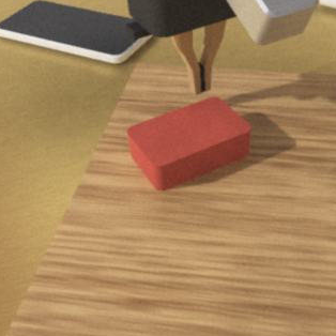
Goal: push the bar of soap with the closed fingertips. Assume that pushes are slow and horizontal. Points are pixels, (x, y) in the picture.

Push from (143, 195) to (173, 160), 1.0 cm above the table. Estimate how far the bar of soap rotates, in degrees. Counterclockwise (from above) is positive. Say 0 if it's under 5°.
0
